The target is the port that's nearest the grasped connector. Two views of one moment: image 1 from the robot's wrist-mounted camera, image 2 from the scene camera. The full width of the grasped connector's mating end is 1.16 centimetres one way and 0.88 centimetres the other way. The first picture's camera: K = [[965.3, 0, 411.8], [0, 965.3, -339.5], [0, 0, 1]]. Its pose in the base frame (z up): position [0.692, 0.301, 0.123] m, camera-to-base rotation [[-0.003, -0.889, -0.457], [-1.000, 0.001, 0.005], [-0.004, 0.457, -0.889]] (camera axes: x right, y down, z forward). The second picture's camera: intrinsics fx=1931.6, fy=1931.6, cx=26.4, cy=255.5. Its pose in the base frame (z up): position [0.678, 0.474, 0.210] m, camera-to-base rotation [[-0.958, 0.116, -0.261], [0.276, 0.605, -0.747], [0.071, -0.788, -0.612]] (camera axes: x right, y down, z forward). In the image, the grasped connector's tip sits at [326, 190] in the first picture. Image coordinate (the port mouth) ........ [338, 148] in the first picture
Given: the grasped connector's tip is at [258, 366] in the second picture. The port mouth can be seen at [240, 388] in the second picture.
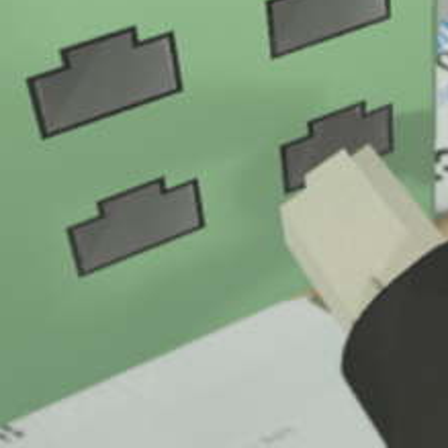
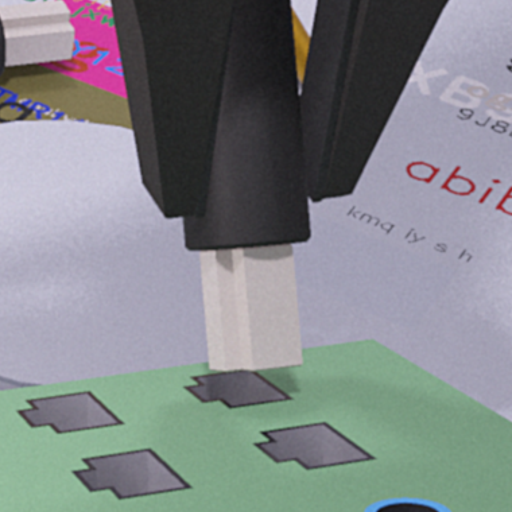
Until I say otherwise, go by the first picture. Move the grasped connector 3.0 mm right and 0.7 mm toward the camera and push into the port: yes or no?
No. Swing the grasped connector's back end 13.1° left and 4.4° toward the camera, pivoting on its tip. Turn it 2.0° clockwise, as seen from its back end. Then make that move, and slide it straight in.
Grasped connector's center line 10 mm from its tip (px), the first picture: [379, 263]
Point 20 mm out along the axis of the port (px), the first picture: [409, 317]
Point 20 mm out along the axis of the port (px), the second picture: [237, 233]
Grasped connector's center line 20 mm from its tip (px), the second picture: [244, 206]
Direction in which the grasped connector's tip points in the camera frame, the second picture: [0.09, 1.00, 0.01]
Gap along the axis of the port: 3.4 mm
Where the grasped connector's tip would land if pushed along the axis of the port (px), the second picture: [259, 393]
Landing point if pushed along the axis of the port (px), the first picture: [316, 165]
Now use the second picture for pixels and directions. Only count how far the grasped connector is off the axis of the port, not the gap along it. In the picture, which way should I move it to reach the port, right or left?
left
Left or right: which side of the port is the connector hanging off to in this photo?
right
